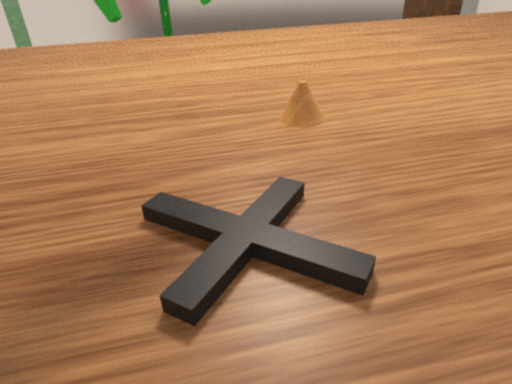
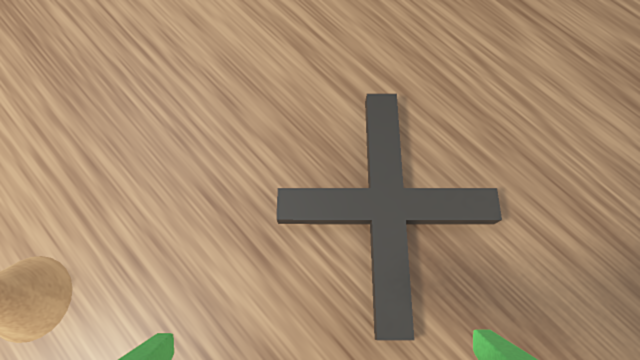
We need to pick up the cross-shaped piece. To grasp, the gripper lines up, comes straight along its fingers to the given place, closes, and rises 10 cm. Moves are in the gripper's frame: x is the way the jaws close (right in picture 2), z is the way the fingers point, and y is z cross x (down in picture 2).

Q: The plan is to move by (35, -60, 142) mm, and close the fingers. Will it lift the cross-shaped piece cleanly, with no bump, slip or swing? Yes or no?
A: Yes

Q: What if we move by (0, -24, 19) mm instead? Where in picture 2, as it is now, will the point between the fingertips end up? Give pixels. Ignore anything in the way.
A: (321, 224)

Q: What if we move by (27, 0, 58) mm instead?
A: (394, 264)

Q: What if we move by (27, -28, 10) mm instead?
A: (428, 213)
